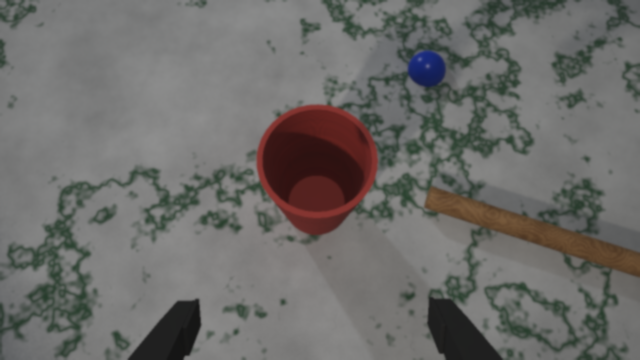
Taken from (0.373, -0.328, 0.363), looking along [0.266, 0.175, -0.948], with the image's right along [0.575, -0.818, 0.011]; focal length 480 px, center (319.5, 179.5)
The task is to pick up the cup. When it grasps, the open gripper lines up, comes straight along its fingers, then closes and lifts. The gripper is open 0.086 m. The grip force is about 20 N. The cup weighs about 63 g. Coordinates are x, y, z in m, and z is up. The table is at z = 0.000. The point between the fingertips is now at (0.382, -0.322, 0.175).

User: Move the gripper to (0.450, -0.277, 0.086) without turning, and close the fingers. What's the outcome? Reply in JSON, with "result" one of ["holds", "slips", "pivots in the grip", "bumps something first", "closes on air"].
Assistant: {"result": "holds"}

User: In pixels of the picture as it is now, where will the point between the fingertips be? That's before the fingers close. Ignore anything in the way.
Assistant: (320, 180)

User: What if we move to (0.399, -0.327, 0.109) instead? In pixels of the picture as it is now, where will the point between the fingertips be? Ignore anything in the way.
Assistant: (342, 295)

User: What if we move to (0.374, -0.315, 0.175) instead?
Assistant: (288, 317)

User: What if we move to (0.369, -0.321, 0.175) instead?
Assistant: (293, 337)

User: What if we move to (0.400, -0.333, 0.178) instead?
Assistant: (365, 287)

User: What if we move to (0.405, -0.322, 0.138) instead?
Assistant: (342, 274)

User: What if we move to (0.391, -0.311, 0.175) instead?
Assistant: (305, 273)

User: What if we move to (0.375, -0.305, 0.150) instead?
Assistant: (272, 304)

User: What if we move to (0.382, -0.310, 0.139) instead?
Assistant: (293, 300)
